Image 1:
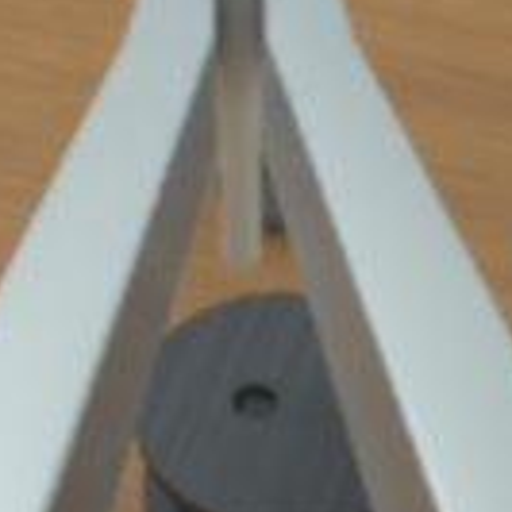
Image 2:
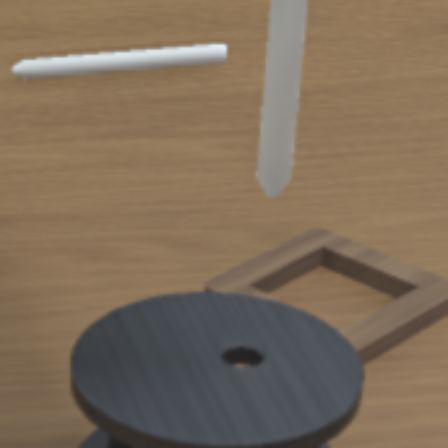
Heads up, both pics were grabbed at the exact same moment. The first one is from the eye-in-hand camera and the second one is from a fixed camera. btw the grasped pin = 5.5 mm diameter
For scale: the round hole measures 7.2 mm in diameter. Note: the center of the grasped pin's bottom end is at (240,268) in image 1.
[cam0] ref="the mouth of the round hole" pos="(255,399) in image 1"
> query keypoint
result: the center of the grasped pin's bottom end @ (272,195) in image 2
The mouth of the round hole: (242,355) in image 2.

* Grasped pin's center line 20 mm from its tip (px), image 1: (240,169)
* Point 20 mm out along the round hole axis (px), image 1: (256,320)
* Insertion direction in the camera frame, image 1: [0.00, 0.83, 0.56]
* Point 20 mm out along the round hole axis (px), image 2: (251,251)
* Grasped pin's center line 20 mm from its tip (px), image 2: (282,76)
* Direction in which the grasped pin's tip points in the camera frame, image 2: [0.00, 0.82, 0.57]
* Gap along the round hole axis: 0.0302 m
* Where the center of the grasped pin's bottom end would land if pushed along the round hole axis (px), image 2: (258,355)
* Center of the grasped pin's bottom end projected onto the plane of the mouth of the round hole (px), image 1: (241,393)

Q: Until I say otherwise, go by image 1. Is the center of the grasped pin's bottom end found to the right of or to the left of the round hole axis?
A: Left
